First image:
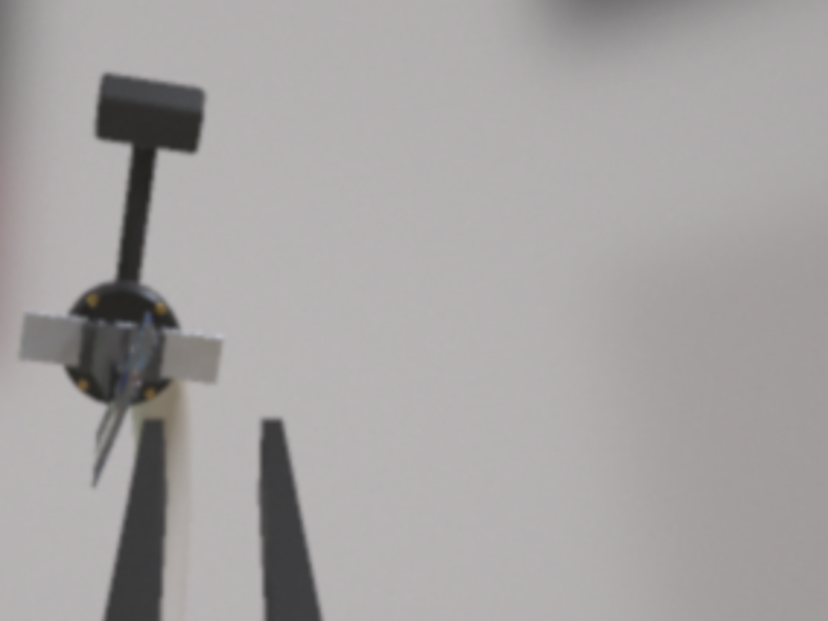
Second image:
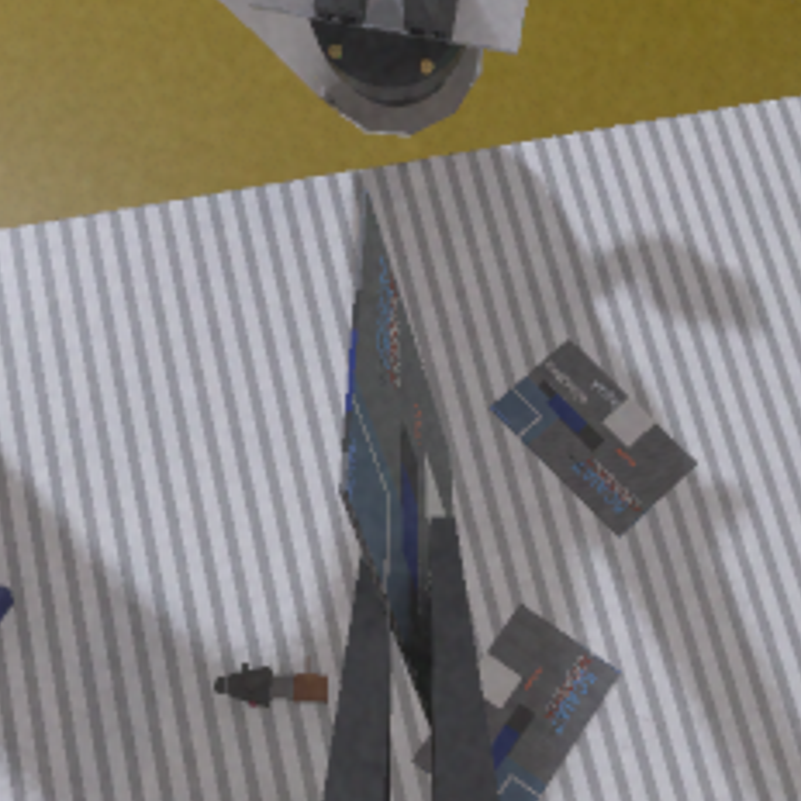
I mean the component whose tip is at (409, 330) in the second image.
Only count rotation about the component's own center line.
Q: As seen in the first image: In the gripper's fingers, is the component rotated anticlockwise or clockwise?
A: clockwise
